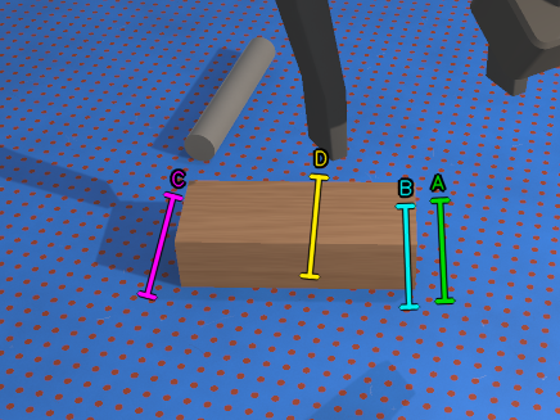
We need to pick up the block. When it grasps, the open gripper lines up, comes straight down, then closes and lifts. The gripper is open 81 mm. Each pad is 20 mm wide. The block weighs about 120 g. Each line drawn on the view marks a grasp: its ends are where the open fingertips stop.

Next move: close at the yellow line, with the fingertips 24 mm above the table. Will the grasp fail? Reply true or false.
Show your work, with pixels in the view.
Open fingertips: (309, 276) and (319, 177)
Way in: clear.
The fingers overlap it by 7 mm from their tips.
Width at the pads: 50 mm
Once gripped, the pads press on it head-on.
Weight: about 120 g
Center of mass: (299, 234), 8 mm horizontally from the middle of where it's gripped
The pads can hold that.
Answer: false
